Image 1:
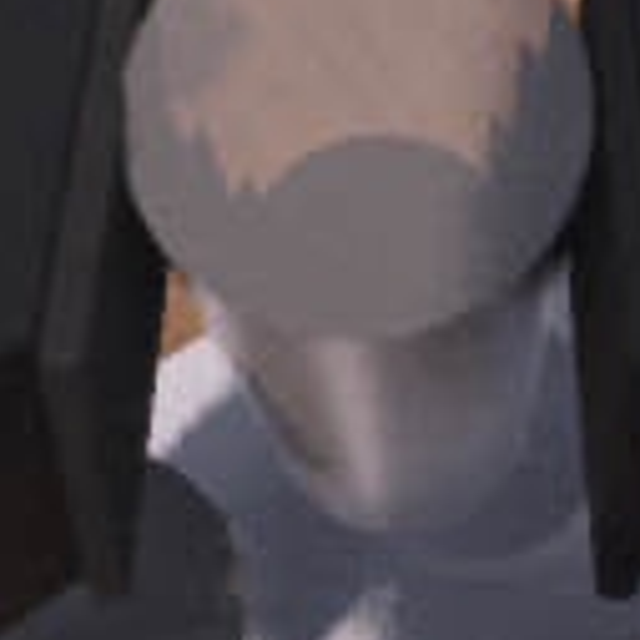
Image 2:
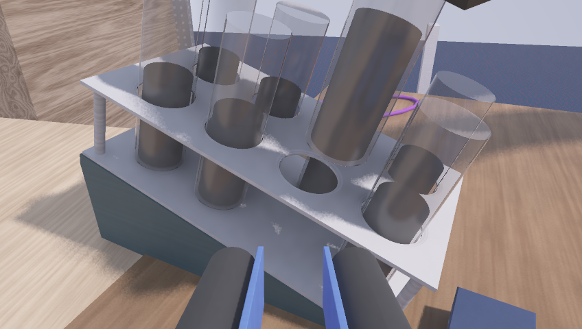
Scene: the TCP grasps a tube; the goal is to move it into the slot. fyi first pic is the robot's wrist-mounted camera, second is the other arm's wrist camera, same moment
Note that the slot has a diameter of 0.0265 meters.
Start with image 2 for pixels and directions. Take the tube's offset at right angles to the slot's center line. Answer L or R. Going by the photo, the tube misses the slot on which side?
R
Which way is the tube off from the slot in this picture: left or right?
right
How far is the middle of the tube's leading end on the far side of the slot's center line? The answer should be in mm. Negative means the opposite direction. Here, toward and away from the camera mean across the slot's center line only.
-6.1
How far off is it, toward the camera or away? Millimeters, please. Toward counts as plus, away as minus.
+6.1 mm
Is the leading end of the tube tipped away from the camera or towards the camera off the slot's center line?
Away
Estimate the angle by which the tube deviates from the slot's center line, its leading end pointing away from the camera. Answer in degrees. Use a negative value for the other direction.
2.0
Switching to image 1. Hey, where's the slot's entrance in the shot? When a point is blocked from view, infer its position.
(480, 428)
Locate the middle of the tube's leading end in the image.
(398, 398)
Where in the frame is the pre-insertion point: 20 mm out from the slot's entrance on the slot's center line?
(487, 401)
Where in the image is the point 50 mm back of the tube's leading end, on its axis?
(380, 273)
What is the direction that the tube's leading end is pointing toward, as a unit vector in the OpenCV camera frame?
[0.03, 0.44, 0.90]
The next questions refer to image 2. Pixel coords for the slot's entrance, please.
(309, 171)
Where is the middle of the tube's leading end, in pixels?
(336, 146)
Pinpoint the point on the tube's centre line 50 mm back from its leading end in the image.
(390, 19)
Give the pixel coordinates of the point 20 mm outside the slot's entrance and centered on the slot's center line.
(325, 132)
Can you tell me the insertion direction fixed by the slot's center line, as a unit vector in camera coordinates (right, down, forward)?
[-0.28, 0.77, 0.57]
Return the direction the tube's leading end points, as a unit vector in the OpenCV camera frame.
[-0.26, 0.76, 0.60]
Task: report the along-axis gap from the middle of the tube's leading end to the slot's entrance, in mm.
19.9 mm
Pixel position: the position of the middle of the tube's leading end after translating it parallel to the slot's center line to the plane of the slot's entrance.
(320, 184)
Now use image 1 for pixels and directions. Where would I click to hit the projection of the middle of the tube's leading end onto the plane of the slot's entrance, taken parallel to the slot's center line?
(400, 426)
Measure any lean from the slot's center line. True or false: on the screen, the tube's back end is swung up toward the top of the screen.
True
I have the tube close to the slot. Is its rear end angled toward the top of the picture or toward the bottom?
Top
